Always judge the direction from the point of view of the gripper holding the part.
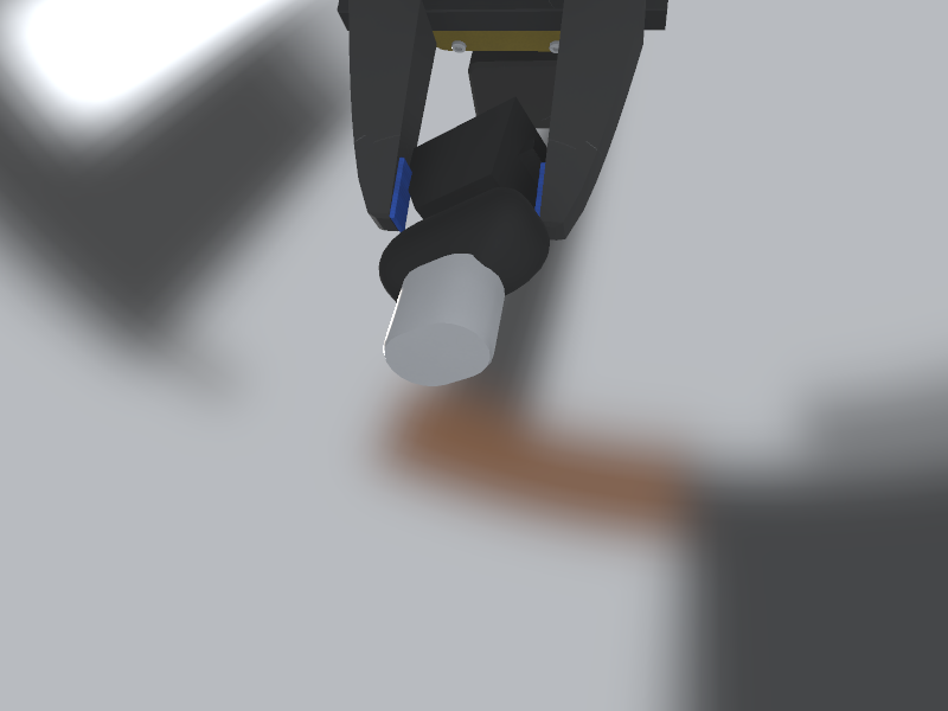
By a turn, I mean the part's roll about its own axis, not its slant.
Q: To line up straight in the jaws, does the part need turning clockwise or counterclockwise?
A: counterclockwise
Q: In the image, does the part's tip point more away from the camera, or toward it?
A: toward
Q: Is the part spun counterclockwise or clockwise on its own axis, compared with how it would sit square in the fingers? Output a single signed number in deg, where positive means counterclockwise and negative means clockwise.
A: -28
